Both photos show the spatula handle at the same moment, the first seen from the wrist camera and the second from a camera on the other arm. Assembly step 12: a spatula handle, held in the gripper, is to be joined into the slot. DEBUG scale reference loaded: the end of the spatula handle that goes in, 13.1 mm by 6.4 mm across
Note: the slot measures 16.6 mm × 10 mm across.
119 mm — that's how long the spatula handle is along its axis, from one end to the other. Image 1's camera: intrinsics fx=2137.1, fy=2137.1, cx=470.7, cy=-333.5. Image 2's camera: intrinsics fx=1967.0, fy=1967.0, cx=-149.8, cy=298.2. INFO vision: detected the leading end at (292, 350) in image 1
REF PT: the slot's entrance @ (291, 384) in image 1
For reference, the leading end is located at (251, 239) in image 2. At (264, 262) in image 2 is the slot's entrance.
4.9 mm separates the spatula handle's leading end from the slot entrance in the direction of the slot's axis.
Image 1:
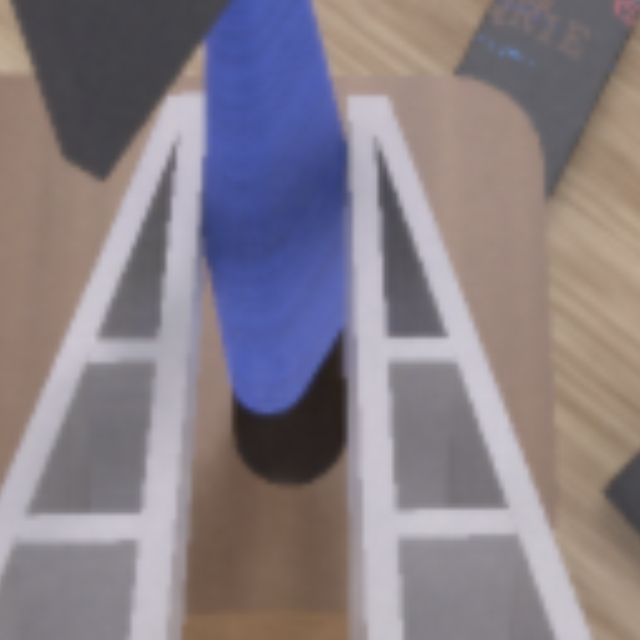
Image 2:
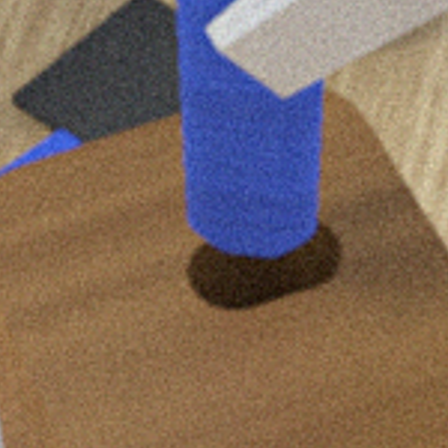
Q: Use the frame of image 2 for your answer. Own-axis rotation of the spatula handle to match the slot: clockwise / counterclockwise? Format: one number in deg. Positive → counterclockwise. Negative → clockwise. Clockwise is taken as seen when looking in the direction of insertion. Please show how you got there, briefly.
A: Across its leading end, its midline runs from (213, 234) to (289, 243)
Matched to the slot, that would run from (215, 251) to (286, 226)
So it's rolled about 32° clockwise
Answer: 32
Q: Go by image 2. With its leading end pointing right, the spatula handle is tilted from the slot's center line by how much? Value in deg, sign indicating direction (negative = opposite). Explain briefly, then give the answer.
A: Leading end at (251, 239)
20 mm back along its center line: (251, 121)
If it were straight, that would be at (256, 112)
The difference has a component of 4.5 px left
At about 10.72 px/mm, that's 4.5 / 10.72 = 0.4 mm
Its rear end leans asin(0.4 / 20) = 1° that way, so its leading end points right
Answer: 1
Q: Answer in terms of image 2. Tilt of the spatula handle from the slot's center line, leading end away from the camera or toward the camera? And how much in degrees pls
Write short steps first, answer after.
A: Leading end at (251, 239)
20 mm back along its center line: (251, 121)
If it were straight, that would be at (256, 112)
The difference has a component of 9.1 px toward the camera
At about 8.01 px/mm, that's 9.1 / 8.01 = 1.1 mm
Its rear end leans asin(1.1 / 20) = 3° that way, so its leading end points away from the camera
Answer: Away, 3°
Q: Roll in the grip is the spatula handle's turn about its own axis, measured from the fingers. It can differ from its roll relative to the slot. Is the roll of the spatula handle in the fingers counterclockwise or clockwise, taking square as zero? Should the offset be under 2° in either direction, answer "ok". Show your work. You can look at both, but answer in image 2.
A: Across its leading end, its midline runs from (213, 234) to (289, 243)
Square in the fingers, that would run from (215, 251) to (286, 226)
So it's rolled about 32° clockwise
Answer: Clockwise
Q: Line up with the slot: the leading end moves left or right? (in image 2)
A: Right
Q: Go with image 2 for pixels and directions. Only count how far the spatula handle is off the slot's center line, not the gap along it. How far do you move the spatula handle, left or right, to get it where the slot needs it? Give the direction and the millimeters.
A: 1.5 mm right
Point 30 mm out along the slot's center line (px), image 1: (296, 294)
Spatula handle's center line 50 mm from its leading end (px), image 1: (269, 135)
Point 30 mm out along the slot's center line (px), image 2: (274, 70)
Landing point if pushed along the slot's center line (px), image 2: (249, 267)
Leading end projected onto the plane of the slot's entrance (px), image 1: (291, 364)
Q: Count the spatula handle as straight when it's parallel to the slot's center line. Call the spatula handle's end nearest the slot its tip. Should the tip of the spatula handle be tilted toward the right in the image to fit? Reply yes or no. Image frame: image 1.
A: no
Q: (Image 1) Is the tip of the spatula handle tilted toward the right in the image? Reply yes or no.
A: yes
